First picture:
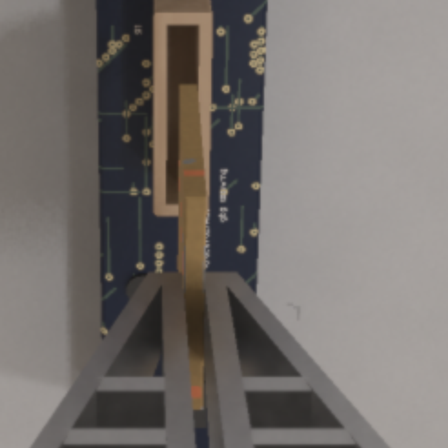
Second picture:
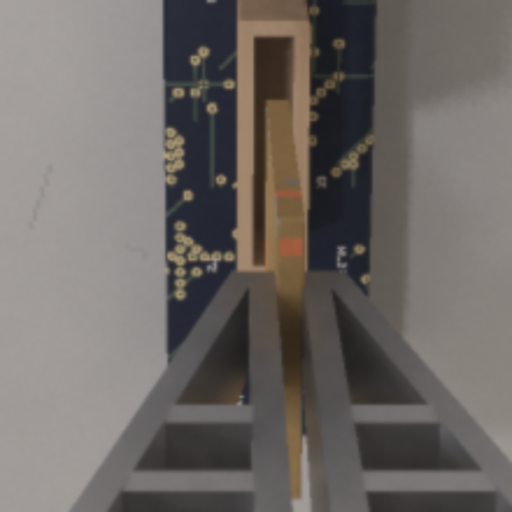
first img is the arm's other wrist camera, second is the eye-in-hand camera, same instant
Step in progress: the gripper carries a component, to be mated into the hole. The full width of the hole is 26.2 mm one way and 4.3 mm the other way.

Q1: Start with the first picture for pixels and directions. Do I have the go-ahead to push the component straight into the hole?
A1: Yes. It's lined up and straight, so push it straight in.
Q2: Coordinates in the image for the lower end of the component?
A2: (187, 177)
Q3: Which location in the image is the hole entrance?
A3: (182, 117)
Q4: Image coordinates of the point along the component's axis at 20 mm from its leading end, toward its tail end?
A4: (191, 252)
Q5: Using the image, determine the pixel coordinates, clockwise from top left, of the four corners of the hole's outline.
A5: (166, 24), (199, 24), (196, 204), (165, 204)
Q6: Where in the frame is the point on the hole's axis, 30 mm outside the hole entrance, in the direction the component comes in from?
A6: (188, 212)
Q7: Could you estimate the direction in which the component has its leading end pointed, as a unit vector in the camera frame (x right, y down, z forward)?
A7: [0.01, -0.38, 0.92]
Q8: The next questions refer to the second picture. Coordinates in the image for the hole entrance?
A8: (273, 153)
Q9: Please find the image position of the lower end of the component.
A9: (276, 218)
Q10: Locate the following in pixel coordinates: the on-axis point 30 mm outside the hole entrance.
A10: (280, 256)
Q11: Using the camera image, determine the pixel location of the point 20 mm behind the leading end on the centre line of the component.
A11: (284, 301)
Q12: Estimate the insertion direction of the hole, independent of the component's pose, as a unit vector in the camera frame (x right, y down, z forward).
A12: [0.00, -0.29, 0.96]
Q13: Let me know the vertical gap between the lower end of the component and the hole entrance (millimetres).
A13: 20.0
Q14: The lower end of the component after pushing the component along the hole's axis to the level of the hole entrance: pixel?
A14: (271, 153)
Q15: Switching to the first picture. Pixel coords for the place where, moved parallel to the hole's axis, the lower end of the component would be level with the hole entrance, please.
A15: (183, 117)
